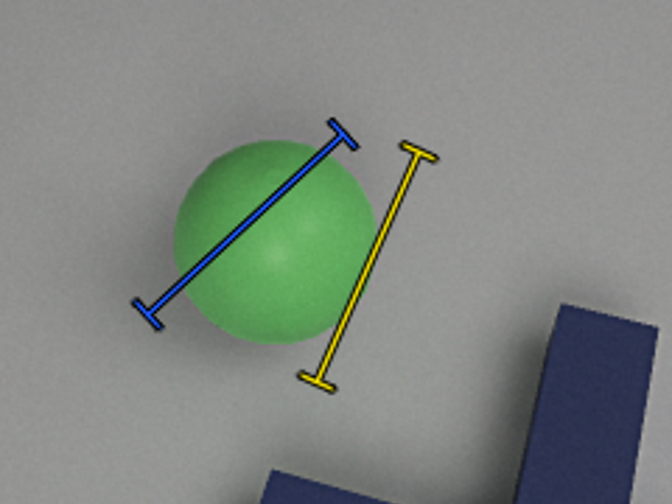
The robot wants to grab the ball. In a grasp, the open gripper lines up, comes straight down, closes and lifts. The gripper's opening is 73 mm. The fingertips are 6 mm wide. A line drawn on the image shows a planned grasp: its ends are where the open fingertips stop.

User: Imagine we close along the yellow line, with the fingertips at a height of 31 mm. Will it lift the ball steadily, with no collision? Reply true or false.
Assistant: false
